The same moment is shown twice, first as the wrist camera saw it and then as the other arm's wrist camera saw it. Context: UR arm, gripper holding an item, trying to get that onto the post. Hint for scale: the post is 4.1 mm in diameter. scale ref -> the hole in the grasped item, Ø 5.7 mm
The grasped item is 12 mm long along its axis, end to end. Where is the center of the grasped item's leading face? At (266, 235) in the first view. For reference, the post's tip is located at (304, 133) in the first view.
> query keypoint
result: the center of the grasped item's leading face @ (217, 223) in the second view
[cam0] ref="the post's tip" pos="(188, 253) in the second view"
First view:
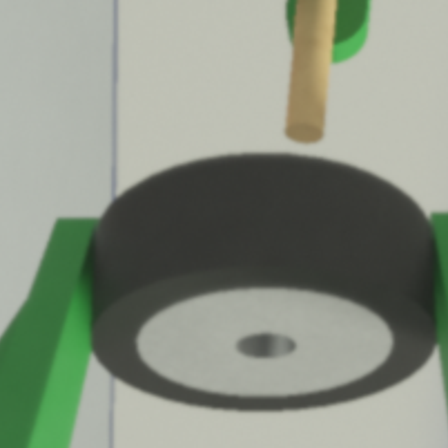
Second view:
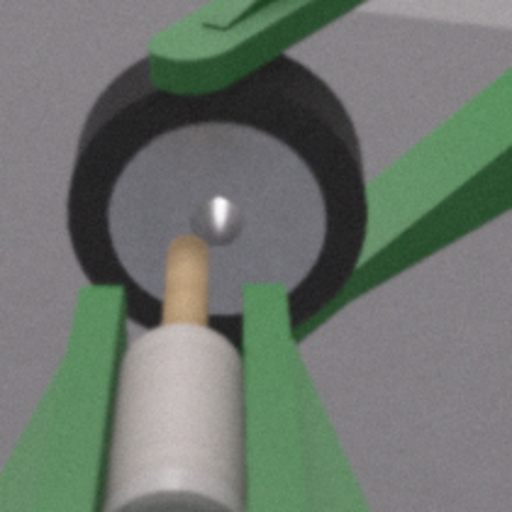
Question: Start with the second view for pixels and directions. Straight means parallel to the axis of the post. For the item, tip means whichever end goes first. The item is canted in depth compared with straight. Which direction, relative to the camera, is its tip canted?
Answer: Away from the camera

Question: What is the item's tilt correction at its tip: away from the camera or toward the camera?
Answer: The tip needs 5.3° toward the camera.

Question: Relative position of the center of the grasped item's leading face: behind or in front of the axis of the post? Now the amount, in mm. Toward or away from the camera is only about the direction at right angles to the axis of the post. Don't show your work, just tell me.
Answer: behind, 2 mm

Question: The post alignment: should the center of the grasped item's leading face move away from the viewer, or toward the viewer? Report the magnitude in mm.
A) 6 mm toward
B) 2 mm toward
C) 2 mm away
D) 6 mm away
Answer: B
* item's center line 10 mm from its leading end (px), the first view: (265, 329)
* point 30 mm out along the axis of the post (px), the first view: (278, 410)
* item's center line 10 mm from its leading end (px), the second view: (219, 179)
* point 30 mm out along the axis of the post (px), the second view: (193, 145)
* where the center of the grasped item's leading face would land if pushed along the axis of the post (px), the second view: (217, 275)
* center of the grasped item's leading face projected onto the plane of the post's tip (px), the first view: (277, 118)
